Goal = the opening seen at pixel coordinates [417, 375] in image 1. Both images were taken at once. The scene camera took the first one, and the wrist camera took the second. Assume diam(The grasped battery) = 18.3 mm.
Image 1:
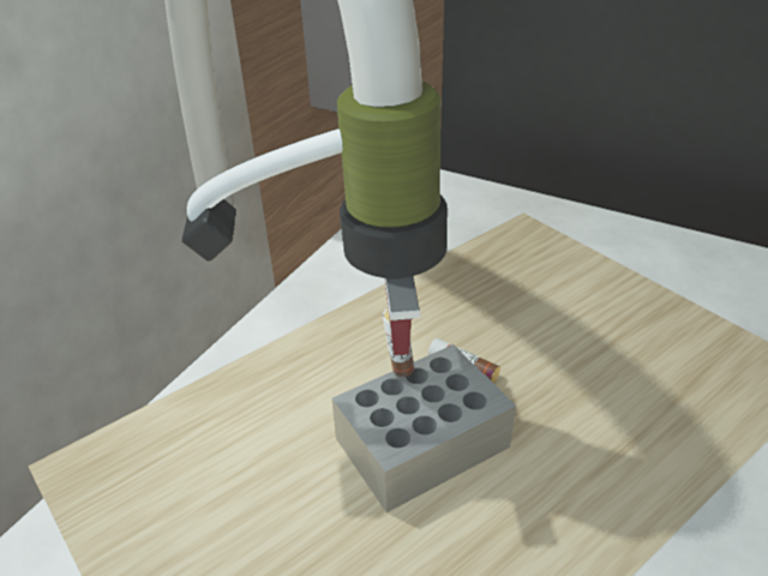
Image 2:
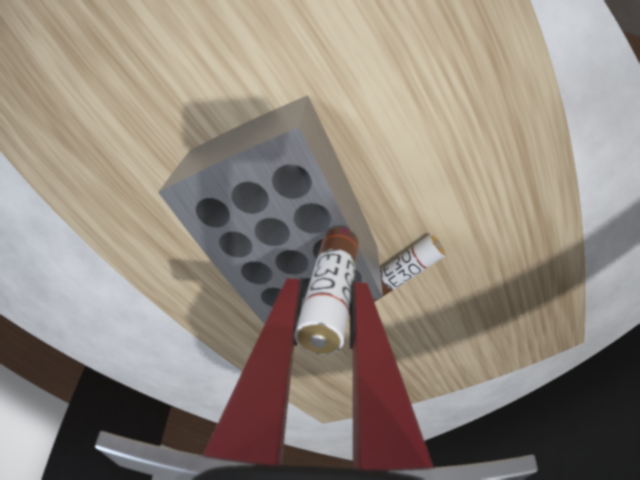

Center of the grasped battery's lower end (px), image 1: (403, 368)
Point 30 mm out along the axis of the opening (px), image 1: (417, 348)
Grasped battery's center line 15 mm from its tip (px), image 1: (401, 356)
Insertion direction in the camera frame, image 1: [0.03, 0.79, 0.61]
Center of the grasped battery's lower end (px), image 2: (341, 242)
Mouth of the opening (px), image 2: (330, 251)
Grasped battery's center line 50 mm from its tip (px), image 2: (325, 311)
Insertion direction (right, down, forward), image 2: [0.05, -0.64, 0.77]
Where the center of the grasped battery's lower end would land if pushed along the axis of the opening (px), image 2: (341, 236)
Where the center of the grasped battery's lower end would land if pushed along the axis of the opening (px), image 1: (403, 372)
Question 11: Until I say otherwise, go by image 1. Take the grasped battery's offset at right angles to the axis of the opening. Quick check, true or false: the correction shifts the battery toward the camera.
True
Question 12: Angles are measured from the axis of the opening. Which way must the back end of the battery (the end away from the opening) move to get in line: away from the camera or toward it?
Away from the camera
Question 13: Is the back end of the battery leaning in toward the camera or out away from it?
toward
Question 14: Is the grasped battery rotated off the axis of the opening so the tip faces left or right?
Right
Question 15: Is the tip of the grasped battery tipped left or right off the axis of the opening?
Right
